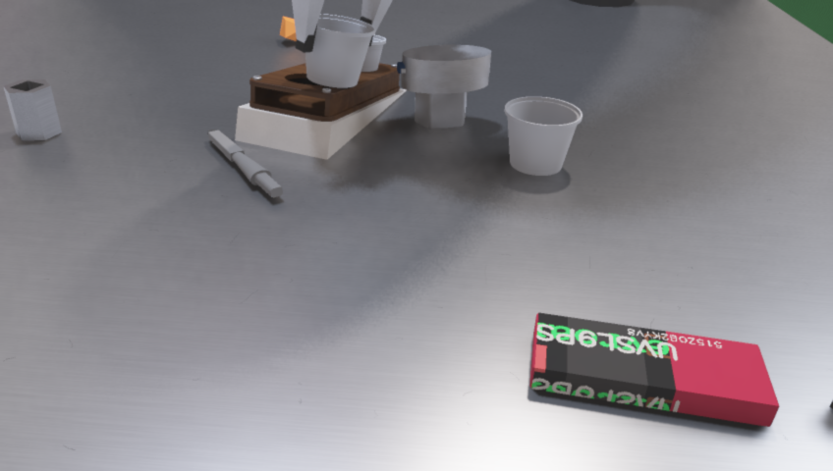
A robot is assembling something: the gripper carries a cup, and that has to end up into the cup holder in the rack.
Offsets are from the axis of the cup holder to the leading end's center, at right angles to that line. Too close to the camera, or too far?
Too close.

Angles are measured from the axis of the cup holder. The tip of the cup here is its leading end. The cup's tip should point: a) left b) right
b

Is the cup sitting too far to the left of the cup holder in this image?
No

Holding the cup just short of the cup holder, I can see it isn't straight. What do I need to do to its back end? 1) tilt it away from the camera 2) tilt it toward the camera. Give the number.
1

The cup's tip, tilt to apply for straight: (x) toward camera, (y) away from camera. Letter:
x
